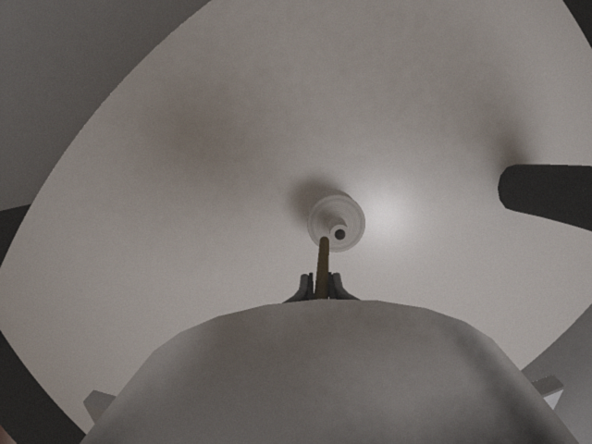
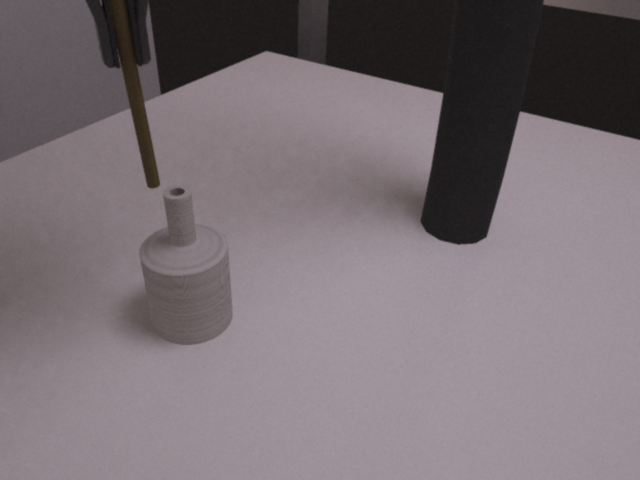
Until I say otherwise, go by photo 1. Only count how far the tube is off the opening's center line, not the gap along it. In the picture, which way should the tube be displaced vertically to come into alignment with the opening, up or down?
Up
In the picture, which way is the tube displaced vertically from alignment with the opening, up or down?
Down
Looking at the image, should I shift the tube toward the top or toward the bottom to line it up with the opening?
Shift it toward the top of the image.
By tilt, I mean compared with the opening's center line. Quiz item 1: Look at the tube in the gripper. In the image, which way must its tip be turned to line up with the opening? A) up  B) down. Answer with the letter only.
B
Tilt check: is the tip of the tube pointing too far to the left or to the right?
right
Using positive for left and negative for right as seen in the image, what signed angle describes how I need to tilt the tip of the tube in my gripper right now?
3°
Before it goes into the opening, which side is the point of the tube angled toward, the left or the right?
It's angled toward the right.
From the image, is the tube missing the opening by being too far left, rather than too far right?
Yes
